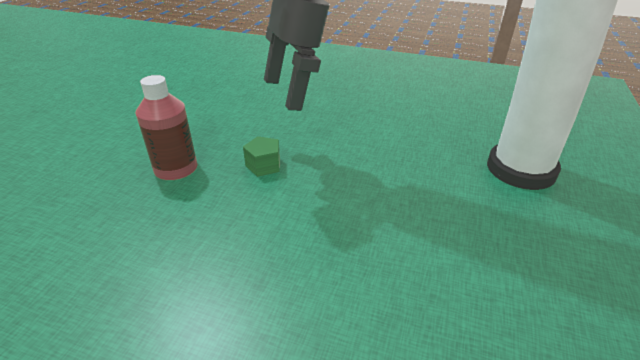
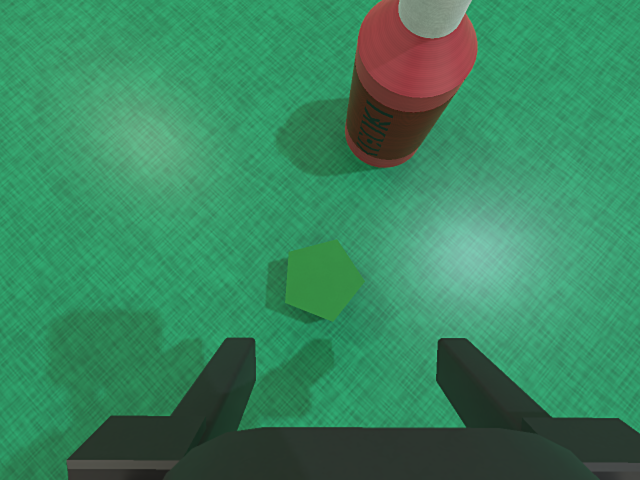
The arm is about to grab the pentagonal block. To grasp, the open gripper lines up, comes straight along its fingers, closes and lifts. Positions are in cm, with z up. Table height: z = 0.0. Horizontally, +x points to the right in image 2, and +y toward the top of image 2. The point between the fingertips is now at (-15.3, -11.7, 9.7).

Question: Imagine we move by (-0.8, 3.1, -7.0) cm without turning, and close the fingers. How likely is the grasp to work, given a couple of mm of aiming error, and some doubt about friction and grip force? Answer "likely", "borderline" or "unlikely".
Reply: likely

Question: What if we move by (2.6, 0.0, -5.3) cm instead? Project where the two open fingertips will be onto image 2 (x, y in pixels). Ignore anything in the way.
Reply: (321, 339) and (449, 340)

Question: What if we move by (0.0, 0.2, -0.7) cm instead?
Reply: (260, 350) and (429, 351)
